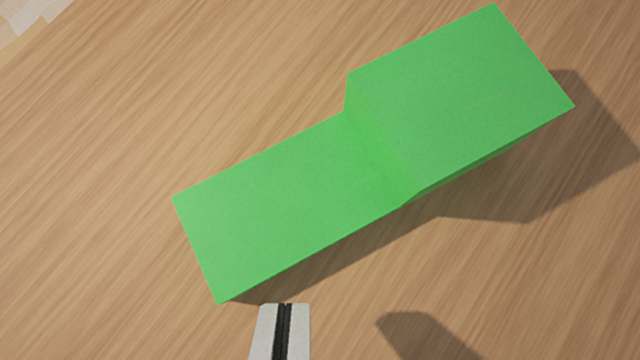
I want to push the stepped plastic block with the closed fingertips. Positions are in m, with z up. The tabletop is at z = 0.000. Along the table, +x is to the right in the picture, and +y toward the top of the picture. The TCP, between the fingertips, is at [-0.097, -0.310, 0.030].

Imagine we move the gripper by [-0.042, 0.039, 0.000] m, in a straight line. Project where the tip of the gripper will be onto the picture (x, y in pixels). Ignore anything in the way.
[144, 163]

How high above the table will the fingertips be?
0.030 m

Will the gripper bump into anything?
No.
